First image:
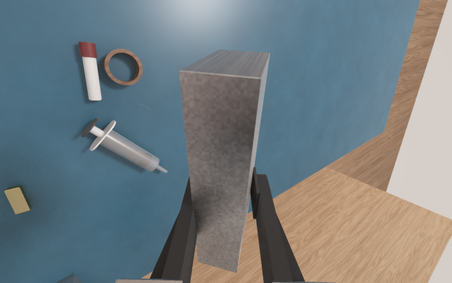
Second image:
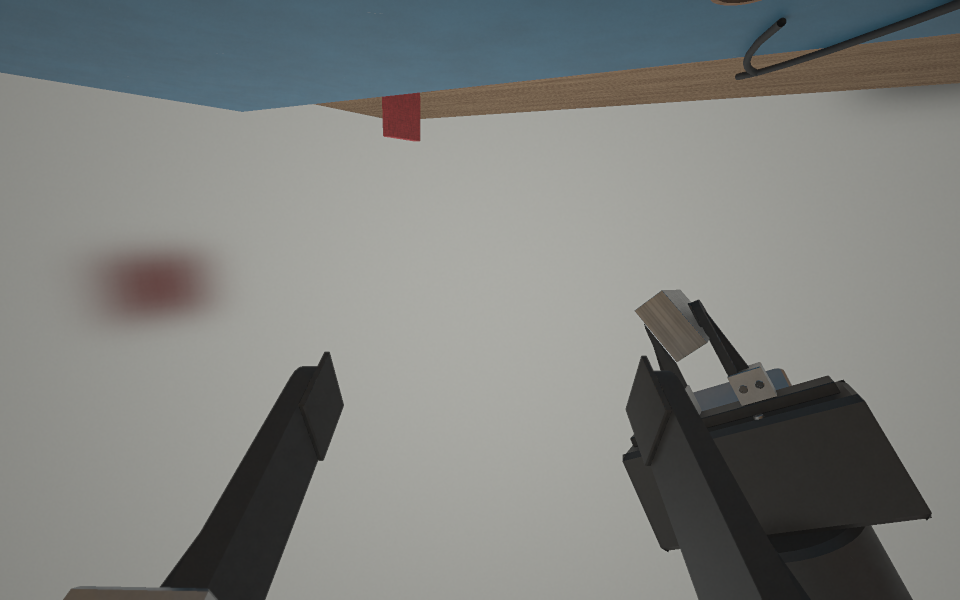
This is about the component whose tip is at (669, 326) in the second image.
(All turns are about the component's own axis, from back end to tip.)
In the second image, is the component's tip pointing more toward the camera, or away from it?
Toward
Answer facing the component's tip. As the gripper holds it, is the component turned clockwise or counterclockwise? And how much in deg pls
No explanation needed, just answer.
Counterclockwise, 13°
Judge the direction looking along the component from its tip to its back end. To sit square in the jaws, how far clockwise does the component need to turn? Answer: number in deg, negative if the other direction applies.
13
